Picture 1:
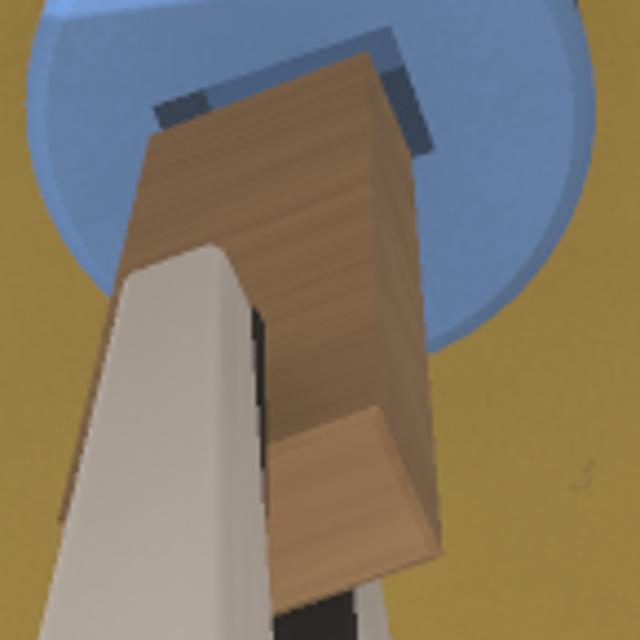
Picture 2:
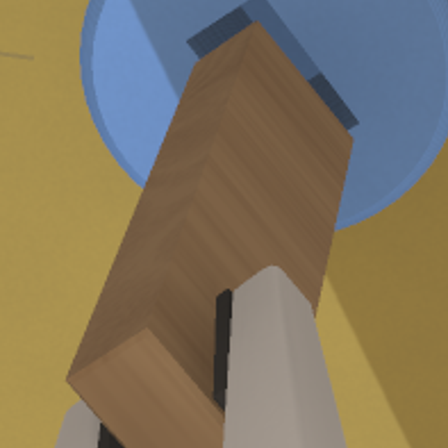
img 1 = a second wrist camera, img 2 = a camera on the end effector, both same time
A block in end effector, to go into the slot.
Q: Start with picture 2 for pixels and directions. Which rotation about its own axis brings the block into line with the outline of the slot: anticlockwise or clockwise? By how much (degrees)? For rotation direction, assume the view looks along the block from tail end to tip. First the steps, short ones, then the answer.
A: Across its tip, its midline runs from (229, 43) to (320, 154)
Matched to the slot, that would run from (231, 41) to (317, 156)
So it's rolled about 2° anticlockwise
So: clockwise, 2°
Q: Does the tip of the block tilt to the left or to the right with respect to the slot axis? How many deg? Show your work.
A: Tip at (274, 99)
50 mm back along its center line: (207, 317)
If it were straight, that would be at (227, 319)
The difference has a component of 19.8 px to the left
At about 11.1 px/mm, that's 19.8 / 11.1 = 1.8 mm
Its tail end leans asin(1.8 / 50) = 2° that way, so its tip points to the right
So: right, 2°
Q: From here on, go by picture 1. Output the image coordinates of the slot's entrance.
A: (294, 128)
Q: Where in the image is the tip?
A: (280, 144)
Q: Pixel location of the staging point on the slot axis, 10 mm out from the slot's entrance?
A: (289, 172)
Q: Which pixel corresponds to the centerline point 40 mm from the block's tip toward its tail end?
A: (266, 334)
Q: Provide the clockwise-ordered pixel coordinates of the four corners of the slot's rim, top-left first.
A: (151, 106), (390, 24), (436, 150), (200, 229)
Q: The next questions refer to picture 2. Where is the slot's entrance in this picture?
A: (272, 82)
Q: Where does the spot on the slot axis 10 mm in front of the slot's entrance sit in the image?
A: (264, 118)
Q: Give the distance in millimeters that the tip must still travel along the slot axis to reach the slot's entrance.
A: 3.1 mm
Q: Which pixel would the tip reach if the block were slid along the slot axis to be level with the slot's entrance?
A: (277, 88)
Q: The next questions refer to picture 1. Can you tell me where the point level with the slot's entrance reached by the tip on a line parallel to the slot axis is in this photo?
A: (282, 132)
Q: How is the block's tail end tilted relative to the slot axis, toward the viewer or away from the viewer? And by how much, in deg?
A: toward, 2°
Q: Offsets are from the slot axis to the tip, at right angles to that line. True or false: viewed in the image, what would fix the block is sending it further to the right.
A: True
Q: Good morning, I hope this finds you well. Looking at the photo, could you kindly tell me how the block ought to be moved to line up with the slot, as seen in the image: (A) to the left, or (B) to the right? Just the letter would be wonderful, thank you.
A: B
